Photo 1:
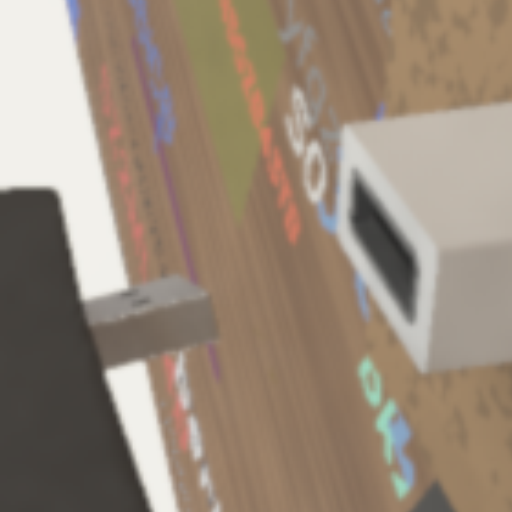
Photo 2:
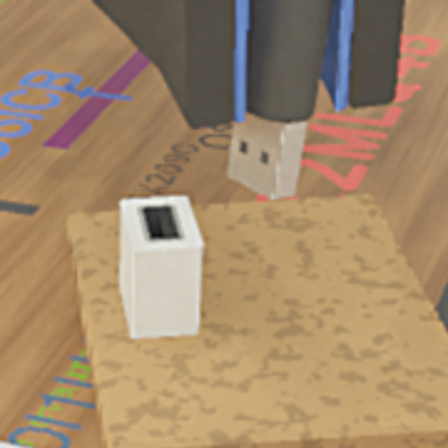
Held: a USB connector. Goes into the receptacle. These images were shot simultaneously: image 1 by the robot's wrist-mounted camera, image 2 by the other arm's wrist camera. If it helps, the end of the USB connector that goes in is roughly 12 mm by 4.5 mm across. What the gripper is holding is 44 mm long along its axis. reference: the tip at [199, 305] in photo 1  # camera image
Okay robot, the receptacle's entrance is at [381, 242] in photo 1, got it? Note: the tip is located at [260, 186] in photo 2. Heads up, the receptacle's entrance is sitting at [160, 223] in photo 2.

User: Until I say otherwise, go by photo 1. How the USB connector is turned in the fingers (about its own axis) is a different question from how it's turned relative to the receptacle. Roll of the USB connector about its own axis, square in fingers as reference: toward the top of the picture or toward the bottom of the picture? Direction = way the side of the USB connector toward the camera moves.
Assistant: Up

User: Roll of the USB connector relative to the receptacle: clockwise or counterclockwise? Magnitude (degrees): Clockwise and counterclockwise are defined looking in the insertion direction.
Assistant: 27° counterclockwise

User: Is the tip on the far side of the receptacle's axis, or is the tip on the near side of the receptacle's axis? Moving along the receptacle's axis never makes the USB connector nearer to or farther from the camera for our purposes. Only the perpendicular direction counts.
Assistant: Far side

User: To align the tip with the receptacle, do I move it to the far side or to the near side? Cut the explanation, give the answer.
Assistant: Near side

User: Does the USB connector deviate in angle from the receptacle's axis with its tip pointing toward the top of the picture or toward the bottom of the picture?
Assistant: Up

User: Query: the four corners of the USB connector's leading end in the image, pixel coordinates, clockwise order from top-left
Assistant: [178, 273], [210, 291], [222, 340], [190, 317]

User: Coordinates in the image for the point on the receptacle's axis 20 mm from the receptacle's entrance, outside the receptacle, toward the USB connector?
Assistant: [132, 276]

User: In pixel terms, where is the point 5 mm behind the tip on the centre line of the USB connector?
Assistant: [148, 319]

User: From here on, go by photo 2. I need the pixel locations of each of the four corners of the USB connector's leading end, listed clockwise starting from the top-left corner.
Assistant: [225, 176], [247, 172], [295, 196], [272, 201]

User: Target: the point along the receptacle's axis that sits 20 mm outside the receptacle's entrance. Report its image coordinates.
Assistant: [164, 108]

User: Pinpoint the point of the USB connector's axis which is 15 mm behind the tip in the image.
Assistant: [275, 89]

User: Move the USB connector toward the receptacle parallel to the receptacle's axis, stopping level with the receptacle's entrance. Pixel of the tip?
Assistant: [254, 252]

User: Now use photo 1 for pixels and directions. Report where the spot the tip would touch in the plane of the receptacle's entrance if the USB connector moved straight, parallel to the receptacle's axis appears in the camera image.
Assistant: [321, 288]

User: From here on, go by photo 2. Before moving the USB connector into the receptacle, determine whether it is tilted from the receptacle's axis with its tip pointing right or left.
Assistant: Left

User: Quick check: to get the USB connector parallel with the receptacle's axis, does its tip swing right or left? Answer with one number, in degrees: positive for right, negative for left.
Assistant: +5
